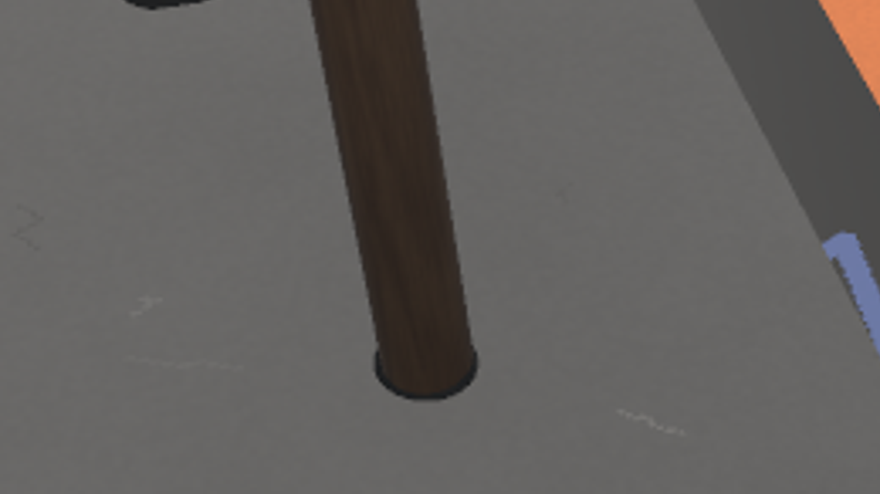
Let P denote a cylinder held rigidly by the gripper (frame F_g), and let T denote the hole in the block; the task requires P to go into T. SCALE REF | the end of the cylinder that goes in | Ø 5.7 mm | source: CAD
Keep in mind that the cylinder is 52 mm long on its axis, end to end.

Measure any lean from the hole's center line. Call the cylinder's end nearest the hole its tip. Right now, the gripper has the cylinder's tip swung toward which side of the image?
Right
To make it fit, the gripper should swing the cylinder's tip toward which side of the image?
Left
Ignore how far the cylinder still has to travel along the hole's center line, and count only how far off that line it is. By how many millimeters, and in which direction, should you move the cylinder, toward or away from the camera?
2 mm away from the camera
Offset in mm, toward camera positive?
2 mm
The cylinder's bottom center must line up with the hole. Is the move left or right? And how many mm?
0 mm
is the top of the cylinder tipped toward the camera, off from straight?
yes
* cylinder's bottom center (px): (427, 359)
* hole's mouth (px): (426, 362)
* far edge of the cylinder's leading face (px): (427, 323)
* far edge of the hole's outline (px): (426, 324)
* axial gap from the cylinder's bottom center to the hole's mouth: 2 mm
